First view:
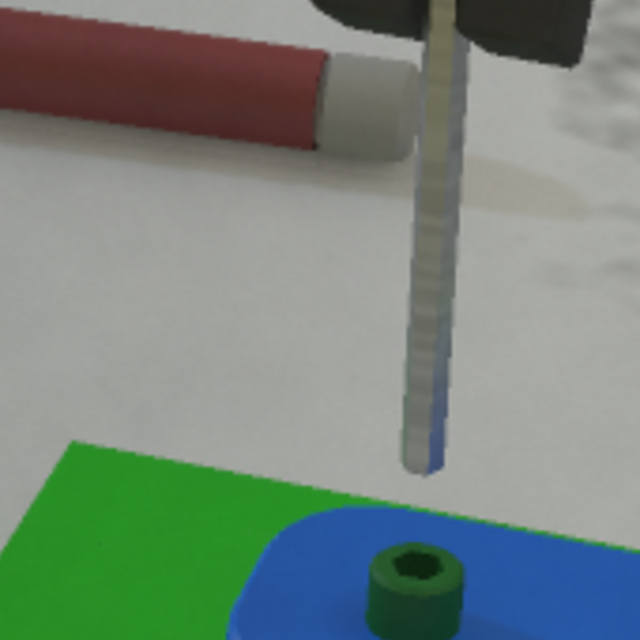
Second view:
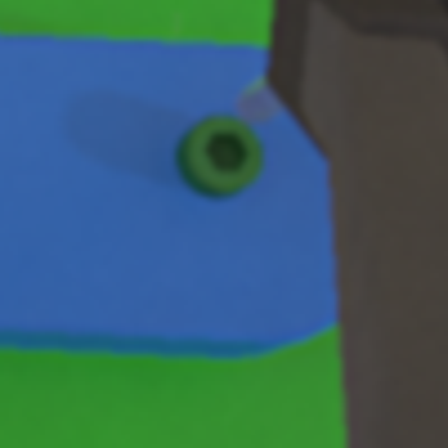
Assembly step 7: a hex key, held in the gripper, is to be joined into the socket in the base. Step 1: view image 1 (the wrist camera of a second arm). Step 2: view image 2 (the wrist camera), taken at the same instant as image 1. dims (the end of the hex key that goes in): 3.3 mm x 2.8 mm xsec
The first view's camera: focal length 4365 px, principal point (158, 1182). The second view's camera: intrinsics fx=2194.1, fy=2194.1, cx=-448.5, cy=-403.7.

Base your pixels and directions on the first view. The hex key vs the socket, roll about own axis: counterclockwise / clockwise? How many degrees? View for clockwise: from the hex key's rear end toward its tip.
Hard to tell from this view: probably between 7° clockwise and 22° counterclockwise. A closer look or another angle would help.

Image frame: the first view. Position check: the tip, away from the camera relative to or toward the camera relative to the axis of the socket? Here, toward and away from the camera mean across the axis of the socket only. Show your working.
The first view: tip at (421, 466), socket at (418, 565)
The second view: tip at (252, 107), socket at (226, 151)
Let g be the gap along the axis, d the offset away from the first view's camera, and s the offset to the right in the first view
s ≈ -0.4 mm
In the first view it looks 7.1 mm out along the axis: 0.85 g + 0.53 d = 7.1
In the second view it looks -1.8 mm across the axis (down is positive): 0.92 d - 0.4 s = -1.8
Solving: g = 9.7 mm, d = -2.1 mm
Answer: Toward

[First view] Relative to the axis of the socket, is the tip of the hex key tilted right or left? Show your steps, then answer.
Tip at (421, 466)
30 mm back along its center line: (444, 79)
If it were straight, that would be at (456, 82)
The difference has a component of 12.2 px left
At about 14.75 px/mm, that's 12.2 / 14.75 = 0.8 mm
Its rear end leans asin(0.8 / 30) = 2° that way, so its tip points right
Answer: Right
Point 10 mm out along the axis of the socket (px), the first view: (428, 447)
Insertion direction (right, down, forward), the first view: [-0.04, 0.76, 0.65]
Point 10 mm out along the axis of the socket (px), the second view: (256, 131)
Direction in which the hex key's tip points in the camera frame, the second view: [0.00, 0.41, 0.91]
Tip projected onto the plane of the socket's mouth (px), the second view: (224, 128)
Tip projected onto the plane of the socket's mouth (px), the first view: (411, 580)
